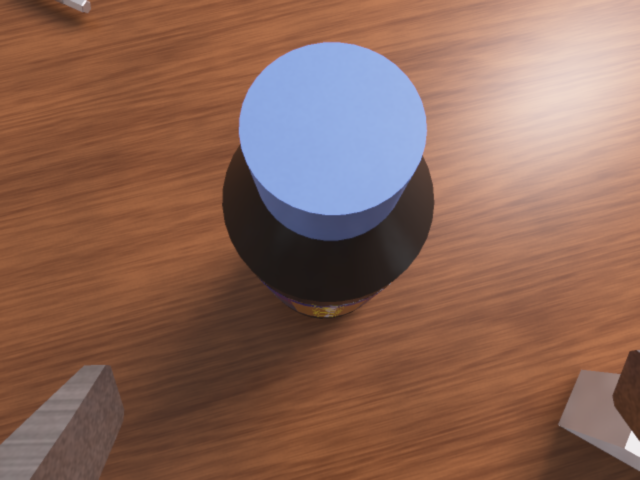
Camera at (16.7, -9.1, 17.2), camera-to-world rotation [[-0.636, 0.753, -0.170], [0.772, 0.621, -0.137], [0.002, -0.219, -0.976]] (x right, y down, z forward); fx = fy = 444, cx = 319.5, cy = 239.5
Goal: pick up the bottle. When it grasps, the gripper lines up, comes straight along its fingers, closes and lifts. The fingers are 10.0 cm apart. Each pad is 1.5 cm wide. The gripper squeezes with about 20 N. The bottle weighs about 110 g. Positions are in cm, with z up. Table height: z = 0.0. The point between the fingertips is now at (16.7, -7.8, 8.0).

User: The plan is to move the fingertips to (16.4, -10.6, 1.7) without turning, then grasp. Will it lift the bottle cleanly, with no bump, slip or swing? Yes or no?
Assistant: No

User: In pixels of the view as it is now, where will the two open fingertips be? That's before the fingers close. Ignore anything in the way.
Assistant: (146, 307) and (434, 300)

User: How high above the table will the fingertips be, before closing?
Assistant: 1.7 cm

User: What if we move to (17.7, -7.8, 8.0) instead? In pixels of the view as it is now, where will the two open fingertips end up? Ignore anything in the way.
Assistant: (83, 427) and (595, 412)

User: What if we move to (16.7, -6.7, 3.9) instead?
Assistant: (208, 398) and (558, 388)

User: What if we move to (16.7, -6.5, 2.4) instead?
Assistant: (224, 396) and (538, 387)

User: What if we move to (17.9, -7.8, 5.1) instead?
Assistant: (135, 412) and (523, 400)
